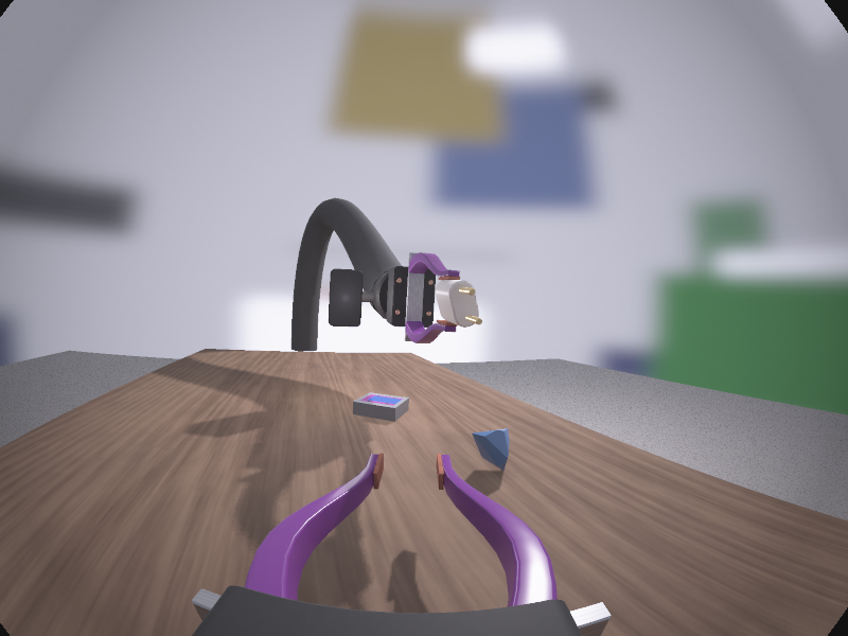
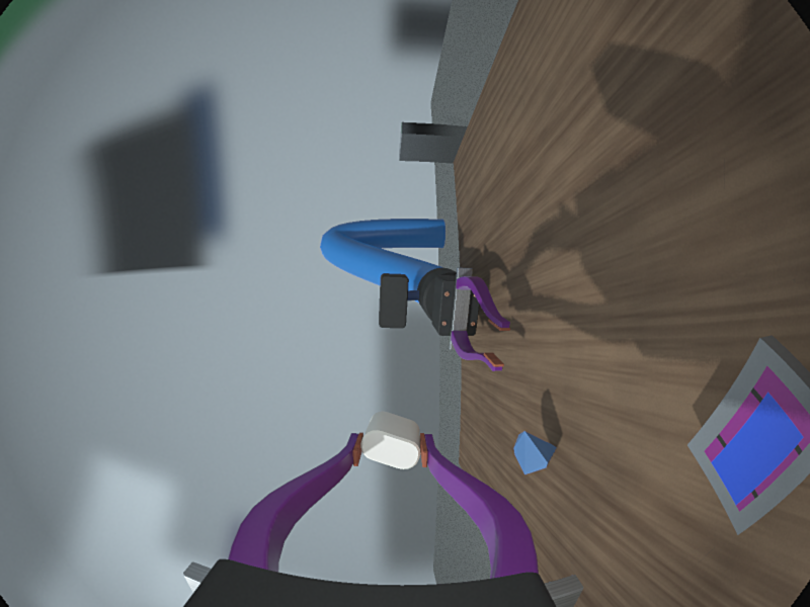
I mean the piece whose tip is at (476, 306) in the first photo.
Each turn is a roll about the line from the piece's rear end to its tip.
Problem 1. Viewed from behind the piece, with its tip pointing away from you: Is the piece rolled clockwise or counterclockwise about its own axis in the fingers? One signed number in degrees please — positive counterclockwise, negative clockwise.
-18.7
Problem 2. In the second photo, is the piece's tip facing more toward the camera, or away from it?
Away
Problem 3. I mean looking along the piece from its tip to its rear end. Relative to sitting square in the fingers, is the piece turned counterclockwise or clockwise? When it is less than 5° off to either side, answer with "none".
Counterclockwise
